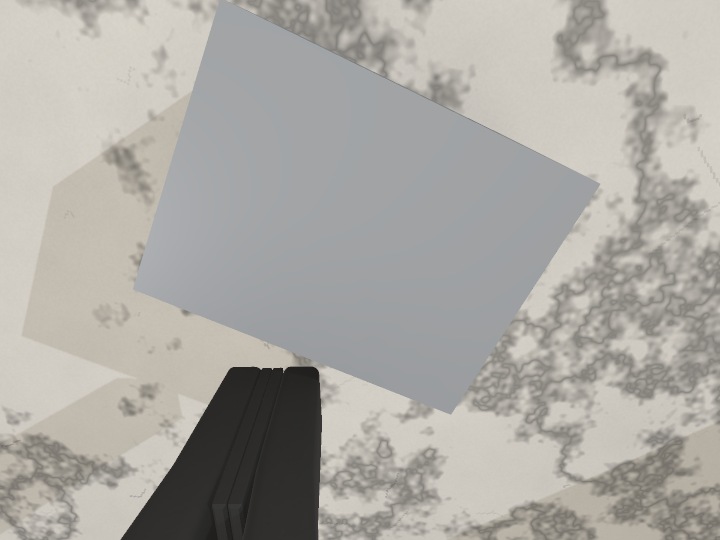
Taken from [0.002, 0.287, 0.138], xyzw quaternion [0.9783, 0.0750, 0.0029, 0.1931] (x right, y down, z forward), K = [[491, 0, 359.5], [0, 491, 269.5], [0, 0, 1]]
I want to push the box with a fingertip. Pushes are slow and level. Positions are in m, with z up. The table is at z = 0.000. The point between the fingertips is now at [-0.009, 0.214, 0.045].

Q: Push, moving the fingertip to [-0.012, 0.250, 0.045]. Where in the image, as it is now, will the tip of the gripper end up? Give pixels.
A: [277, 254]

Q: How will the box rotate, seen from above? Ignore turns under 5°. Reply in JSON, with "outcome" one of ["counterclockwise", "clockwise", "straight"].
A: {"outcome": "clockwise"}
